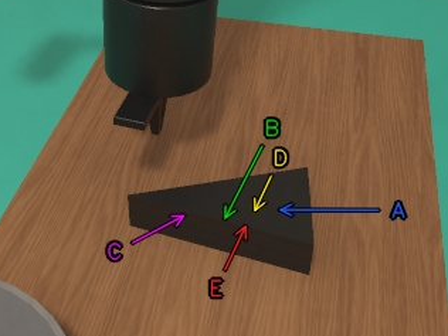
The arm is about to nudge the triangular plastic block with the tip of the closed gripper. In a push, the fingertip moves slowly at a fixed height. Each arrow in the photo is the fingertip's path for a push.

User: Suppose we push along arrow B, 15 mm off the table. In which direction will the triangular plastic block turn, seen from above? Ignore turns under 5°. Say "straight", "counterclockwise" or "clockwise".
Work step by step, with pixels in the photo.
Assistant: The push goes from (262, 145) to (225, 218).
In the photo, it goes mostly down.
The center of mass is at (248, 216).
The push's line passes left of the center of mass.
Pushing down, left of the center of mass, turns it counterclockwise.
Answer: counterclockwise
